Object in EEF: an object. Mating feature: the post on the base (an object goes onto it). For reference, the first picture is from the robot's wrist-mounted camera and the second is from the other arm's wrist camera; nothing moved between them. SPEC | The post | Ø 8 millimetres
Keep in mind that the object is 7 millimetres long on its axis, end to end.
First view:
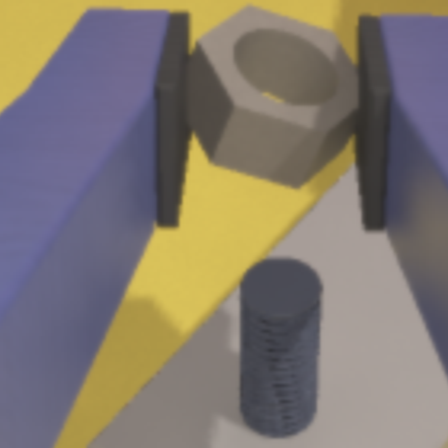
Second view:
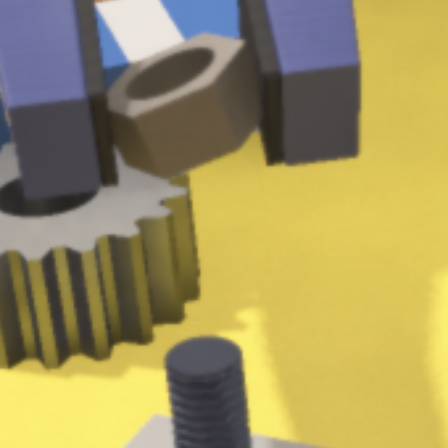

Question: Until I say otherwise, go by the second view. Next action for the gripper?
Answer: Swing the object's back end 18 degrees to the right, pivoting on its bottom. Shift the object 2.0 mm to the left and 2.4 mm nearer to the camera. Then slide it straight on.
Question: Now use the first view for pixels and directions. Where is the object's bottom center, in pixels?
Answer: (259, 126)
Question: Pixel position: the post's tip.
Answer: (281, 284)
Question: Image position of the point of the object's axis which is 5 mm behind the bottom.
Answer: (278, 83)
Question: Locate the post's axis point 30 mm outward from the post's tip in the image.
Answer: (287, 28)
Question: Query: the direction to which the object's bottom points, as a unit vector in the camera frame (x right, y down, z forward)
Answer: [-0.34, 0.66, 0.67]
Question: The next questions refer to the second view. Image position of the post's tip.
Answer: (202, 354)
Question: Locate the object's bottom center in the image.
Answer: (200, 137)
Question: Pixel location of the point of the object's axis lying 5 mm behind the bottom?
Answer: (177, 90)
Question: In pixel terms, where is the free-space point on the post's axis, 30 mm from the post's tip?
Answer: (168, 61)
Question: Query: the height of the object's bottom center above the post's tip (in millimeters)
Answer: 21.6
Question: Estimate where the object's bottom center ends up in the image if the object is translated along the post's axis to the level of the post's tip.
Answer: (222, 340)
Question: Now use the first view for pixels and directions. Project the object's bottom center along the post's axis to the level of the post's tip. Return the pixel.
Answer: (257, 302)
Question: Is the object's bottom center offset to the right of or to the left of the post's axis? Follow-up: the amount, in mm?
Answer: 2.1 mm left
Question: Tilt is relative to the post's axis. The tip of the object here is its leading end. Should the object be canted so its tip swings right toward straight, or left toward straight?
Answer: Right
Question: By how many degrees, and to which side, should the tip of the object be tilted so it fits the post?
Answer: 18° to the right
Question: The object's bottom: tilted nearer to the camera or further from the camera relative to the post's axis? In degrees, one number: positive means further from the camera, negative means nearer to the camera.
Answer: 1
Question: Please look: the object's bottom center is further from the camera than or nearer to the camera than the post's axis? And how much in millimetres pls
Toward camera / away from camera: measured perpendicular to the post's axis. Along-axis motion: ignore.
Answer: 2.3 mm nearer
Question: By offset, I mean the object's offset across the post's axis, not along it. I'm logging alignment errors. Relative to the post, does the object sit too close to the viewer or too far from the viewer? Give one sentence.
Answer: It sits too close to the viewer.
